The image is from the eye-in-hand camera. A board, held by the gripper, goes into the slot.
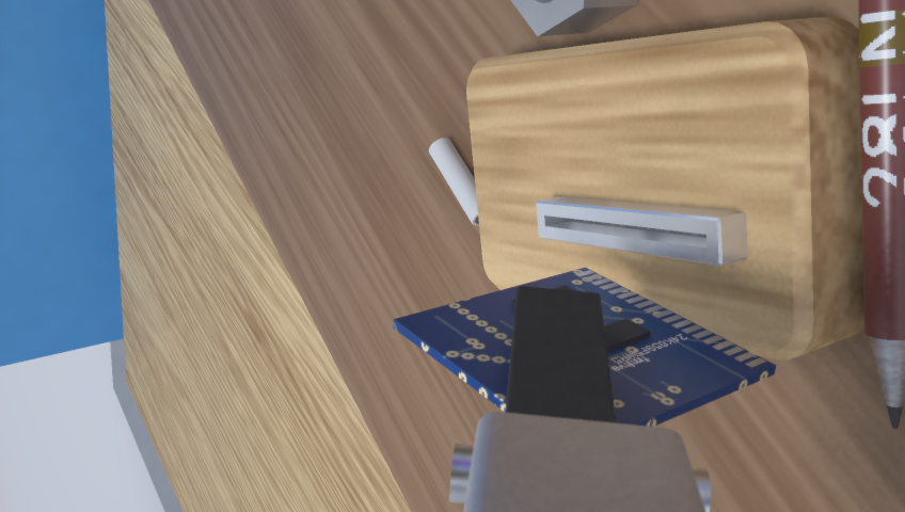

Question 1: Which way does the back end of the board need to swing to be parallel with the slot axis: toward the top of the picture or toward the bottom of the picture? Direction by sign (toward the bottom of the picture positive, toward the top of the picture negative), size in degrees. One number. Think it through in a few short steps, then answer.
Leading end at [671, 315]
30 mm back along its center line: [528, 363]
If it were straight, that would be at [521, 361]
The difference has a component of 3.2 px toward the bottom of the picture
At about 7.02 px/mm, that's 3.2 / 7.02 = 0.5 mm
Its back end leans asin(0.5 / 30) = 1° that way, so its leading end points toward the top of the picture
Answer: -1
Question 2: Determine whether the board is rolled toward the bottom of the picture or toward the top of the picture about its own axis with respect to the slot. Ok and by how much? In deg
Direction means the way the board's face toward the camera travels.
down, 15°
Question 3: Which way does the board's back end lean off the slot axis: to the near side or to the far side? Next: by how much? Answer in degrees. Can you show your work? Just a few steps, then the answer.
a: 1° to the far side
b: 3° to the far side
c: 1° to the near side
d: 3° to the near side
Leading end at [671, 315]
30 mm back along its center line: [528, 363]
If it were straight, that would be at [521, 361]
The difference has a component of 5.9 px to the near side
At about 3.86 px/mm, that's 5.9 / 3.86 = 1.5 mm
Its back end leans asin(1.5 / 30) = 3° that way, so its leading end points to the far side
Answer: d
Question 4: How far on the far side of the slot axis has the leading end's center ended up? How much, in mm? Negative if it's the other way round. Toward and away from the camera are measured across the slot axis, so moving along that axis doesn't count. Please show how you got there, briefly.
Leading end at [671, 315], slot at [616, 229]
Gap along the axis ≈ 2.7 mm
Pushed straight in, it lands at [683, 311]
Its miss has a component of 41.9 px to the near side
Scale that way ≈ 4.08 px/mm
Offset = 41.9 / 4.08 = 10.3 mm
Answer: -10.3
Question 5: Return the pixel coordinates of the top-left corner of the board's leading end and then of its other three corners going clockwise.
[586, 267], [776, 364], [774, 373], [585, 275]
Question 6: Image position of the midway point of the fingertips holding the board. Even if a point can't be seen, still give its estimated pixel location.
[553, 338]
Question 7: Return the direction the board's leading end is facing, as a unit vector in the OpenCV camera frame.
[0.81, -0.20, 0.56]
